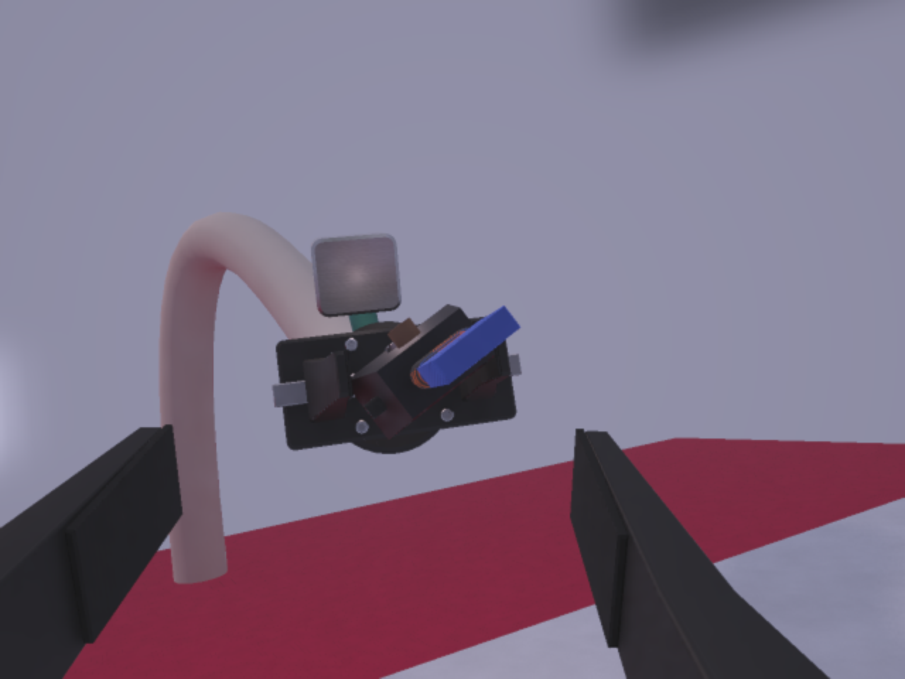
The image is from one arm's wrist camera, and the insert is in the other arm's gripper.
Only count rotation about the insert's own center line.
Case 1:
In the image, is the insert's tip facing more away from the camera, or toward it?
toward
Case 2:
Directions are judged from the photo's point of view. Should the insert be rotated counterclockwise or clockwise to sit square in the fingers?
clockwise
